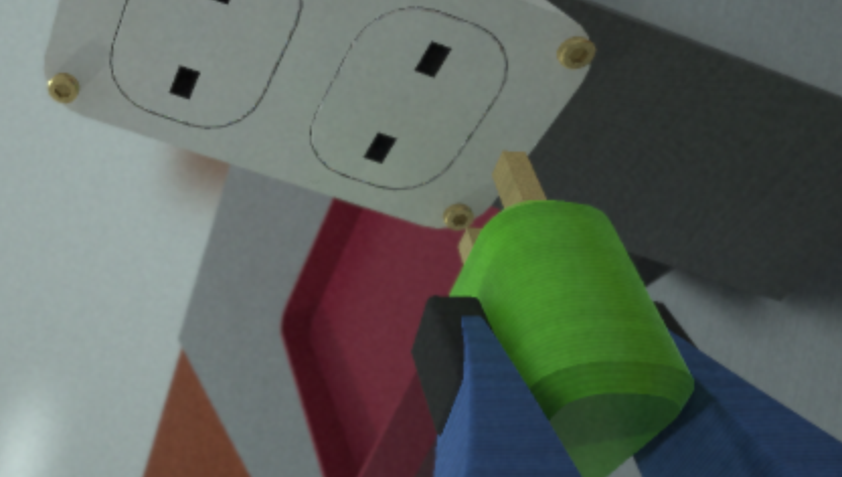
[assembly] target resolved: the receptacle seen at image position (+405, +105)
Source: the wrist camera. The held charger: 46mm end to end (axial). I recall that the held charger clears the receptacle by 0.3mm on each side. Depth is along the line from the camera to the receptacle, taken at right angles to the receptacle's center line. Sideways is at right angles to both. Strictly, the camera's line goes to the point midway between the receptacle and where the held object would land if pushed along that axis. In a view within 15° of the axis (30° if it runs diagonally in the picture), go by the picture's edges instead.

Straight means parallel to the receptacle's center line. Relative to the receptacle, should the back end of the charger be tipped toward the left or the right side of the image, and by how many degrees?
Toward the right side, 8.7 degrees
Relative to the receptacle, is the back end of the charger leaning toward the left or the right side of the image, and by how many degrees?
Toward the left side, 8.7 degrees
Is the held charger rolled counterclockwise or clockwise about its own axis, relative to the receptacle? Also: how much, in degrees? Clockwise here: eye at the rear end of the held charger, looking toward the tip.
18.6° counterclockwise
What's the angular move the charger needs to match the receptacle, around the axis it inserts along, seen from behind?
18.6 degrees clockwise
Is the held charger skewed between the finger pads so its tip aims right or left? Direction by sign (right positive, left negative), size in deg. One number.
3.1
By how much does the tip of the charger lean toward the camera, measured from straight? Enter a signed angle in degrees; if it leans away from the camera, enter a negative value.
9.2°
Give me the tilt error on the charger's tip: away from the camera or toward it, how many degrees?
Toward the camera, 9.2°
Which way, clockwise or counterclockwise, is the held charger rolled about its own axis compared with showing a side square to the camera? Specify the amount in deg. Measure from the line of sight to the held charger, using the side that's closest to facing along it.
28.6° clockwise
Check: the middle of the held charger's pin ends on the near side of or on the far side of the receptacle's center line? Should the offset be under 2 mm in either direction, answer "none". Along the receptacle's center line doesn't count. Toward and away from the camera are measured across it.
Far side
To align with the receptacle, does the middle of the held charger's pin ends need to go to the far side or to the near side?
Near side
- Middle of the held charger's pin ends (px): (488, 200)
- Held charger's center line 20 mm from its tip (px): (520, 290)
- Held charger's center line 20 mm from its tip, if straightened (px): (532, 273)
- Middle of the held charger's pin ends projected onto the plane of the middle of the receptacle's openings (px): (464, 161)
